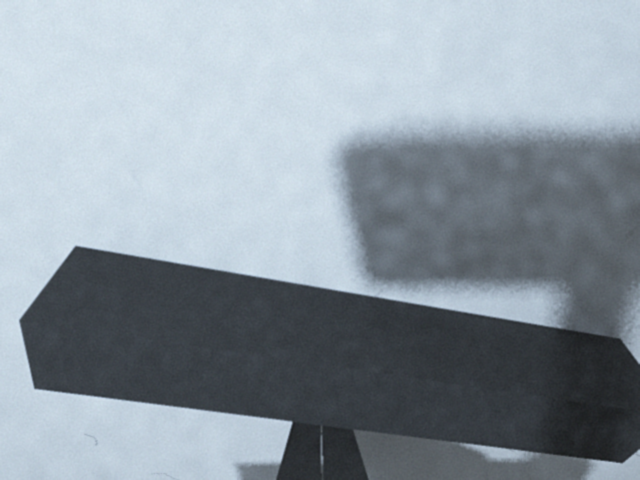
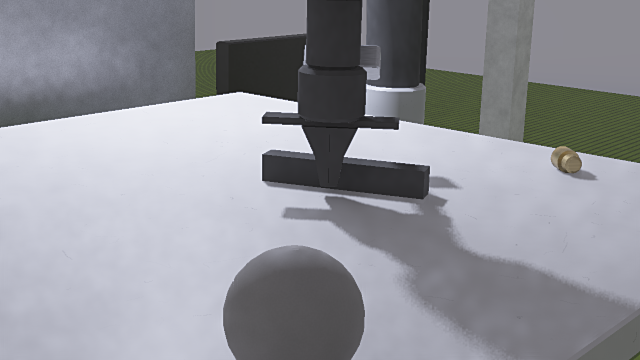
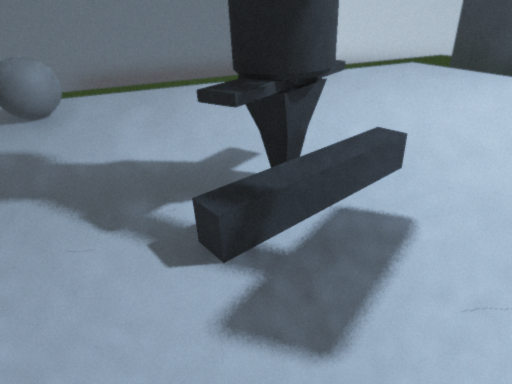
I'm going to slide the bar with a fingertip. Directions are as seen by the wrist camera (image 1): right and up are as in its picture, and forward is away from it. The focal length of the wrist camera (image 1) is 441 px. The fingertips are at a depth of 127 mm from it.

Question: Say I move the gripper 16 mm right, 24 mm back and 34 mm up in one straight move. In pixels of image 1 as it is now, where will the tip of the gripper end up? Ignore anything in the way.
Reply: (390, 312)

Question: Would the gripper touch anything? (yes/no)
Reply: yes
